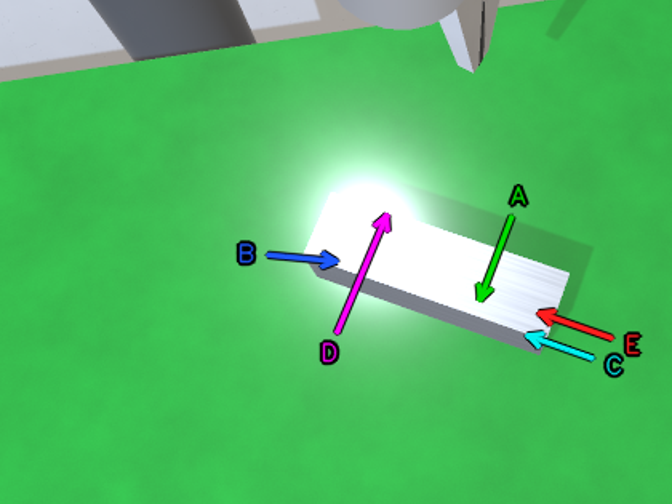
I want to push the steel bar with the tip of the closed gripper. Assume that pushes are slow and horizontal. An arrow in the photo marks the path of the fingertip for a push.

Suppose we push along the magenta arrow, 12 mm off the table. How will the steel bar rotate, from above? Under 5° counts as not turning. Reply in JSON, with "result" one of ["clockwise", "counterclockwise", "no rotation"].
{"result": "clockwise"}
